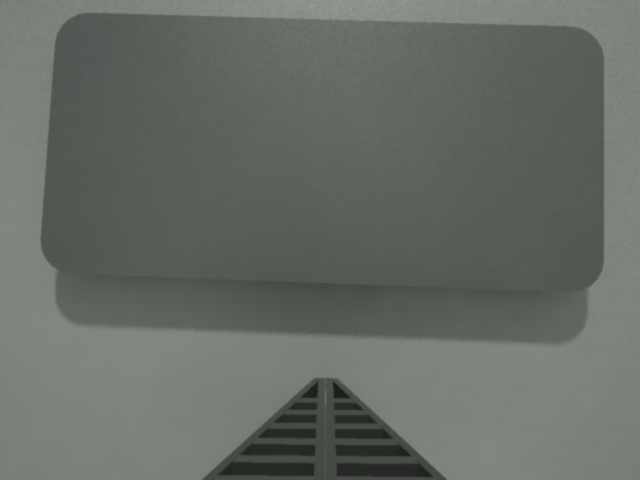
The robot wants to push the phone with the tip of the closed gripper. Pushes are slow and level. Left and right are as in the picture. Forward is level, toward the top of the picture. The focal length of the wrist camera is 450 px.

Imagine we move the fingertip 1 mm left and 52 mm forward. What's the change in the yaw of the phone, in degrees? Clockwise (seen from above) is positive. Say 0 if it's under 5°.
0
